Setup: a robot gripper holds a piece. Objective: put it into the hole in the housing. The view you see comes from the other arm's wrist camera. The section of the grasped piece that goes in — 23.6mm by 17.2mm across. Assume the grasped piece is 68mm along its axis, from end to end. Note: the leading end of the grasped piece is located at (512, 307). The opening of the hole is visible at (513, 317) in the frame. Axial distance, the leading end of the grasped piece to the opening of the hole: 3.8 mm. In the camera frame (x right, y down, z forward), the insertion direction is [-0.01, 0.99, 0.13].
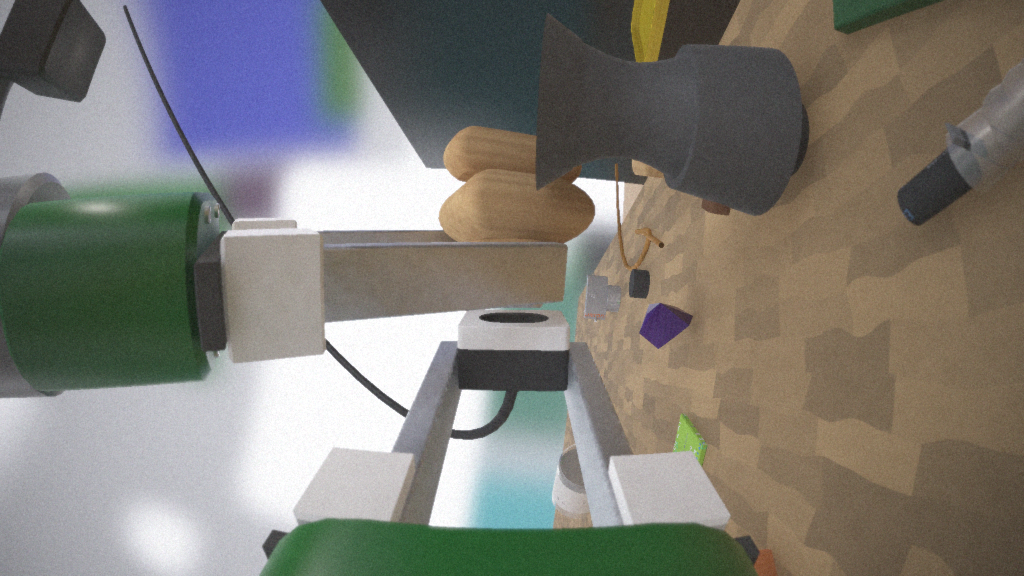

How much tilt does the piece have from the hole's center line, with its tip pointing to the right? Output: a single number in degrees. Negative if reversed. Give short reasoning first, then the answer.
Tip at (512, 307)
50 mm back along its center line: (513, 181)
If it were straight, that would be at (513, 177)
The difference has a component of 0.1 px to the right
At about 2.56 px/mm, that's 0.1 / 2.56 = 0.0 mm
Its rear end leans asin(0.0 / 50) = 0° that way
Answer: 0

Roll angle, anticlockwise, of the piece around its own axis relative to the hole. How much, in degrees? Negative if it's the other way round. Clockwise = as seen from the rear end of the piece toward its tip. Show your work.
Across its tip, its midline runs from (485, 307) to (538, 307)
Matched to the hole, that would run from (483, 307) to (541, 308)
So it's rolled about 23° anticlockwise
Answer: 23

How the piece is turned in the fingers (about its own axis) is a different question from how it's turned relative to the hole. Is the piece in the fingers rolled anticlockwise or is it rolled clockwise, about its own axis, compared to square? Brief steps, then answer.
Across its tip, its midline runs from (485, 307) to (538, 307)
Square in the fingers, that would run from (487, 307) to (535, 307)
So it's rolled about 11° clockwise
Answer: Clockwise

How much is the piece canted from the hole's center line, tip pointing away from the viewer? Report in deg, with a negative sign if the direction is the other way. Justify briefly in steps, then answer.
If it were straight, the piece would be seen about 80° from end-on
It's seen about 89° from end-on
Its rear end leans 89 - 80 = 9° away from the viewer, so its tip points toward the viewer
Answer: -9

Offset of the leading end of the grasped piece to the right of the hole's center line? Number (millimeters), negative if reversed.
-0.6
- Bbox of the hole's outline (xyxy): [481, 312, 546, 322]
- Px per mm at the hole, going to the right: 2.6
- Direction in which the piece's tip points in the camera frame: [-0.01, 1.00, -0.04]
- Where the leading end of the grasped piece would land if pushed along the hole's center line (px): (512, 317)
